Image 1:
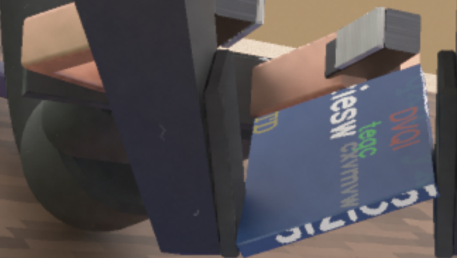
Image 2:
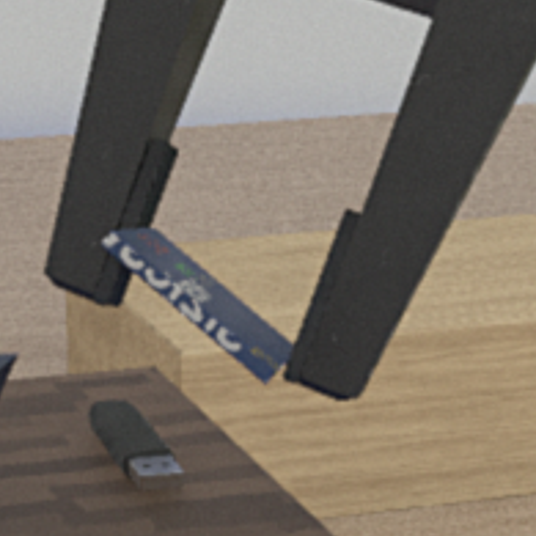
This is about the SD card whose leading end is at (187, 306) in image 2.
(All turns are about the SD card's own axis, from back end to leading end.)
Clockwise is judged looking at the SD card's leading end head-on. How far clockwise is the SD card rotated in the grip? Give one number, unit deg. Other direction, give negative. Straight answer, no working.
19.3
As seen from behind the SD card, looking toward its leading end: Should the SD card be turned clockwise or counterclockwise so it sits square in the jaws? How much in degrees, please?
clockwise, 19.3°
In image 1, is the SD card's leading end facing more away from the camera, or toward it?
away
